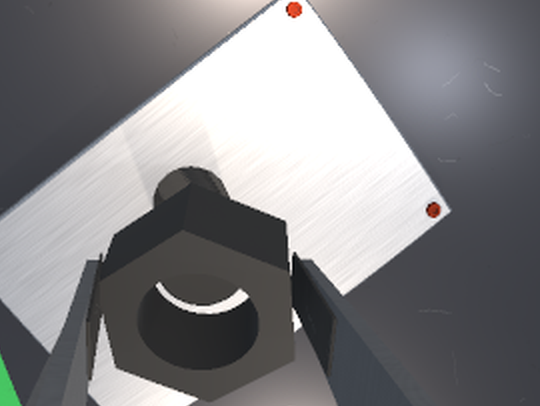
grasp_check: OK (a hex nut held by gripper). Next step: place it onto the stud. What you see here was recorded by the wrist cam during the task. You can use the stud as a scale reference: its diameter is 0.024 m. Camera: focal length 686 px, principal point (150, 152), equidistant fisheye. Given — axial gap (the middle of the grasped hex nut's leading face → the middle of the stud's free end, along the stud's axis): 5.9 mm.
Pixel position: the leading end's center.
(204, 269)
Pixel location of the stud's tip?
(203, 262)
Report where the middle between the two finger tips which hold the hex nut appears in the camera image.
(198, 277)
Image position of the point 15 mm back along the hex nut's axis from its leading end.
(199, 308)
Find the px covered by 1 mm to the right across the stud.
4.3
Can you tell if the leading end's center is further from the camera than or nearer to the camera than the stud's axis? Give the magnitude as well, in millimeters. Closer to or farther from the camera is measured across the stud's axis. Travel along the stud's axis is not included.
0.3 mm nearer
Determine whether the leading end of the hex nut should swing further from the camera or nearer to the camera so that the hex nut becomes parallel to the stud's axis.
Further
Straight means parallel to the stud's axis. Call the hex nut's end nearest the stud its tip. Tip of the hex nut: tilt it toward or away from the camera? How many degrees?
Away, 11°
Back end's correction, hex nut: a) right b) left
a
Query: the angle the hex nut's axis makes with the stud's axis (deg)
15
